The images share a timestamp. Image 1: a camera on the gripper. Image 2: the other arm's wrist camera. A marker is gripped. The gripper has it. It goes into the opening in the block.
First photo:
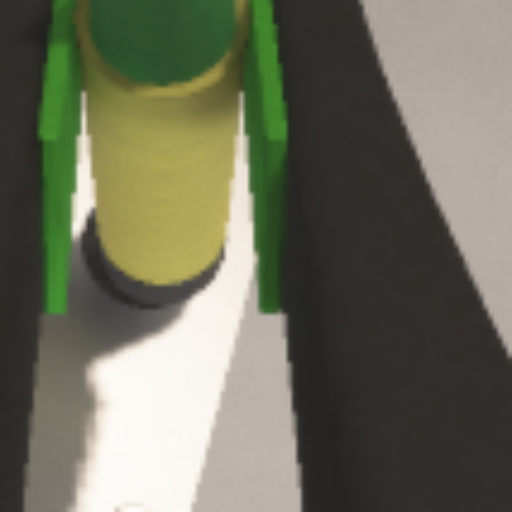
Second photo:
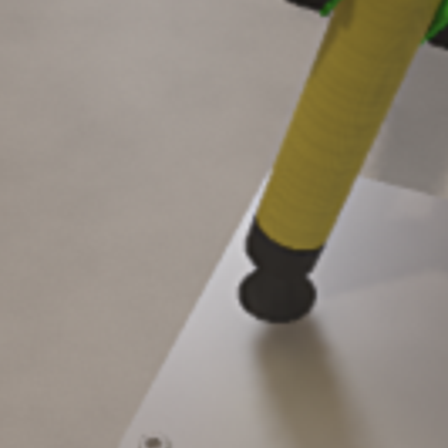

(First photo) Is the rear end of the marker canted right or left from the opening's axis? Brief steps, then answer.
Lower end at x=162, y=246
50 mm back along its center line: x=162, y=60
If it were straight, that would be at x=315, y=55
The difference has a component of 148.6 px left
At about 12.01 px/mm, that's 148.6 / 12.01 = 12.4 mm
Its rear end leans asin(12.4 / 50) = 14° that way, so its lower end points right
Final answer: left
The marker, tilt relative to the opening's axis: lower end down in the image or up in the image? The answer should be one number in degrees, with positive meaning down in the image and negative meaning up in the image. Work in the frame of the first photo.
-1
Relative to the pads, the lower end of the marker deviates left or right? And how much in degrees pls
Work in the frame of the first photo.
0°
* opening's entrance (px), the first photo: x=144, y=245
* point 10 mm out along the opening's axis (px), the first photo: x=167, y=215
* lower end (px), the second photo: x=278, y=256
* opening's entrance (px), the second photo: x=277, y=293
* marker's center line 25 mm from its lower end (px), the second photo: x=324, y=148
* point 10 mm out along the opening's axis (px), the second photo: x=279, y=254
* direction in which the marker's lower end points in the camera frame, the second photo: [-0.26, 0.61, 0.75]
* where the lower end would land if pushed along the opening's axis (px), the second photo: x=276, y=284
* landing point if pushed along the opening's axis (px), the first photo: x=146, y=266
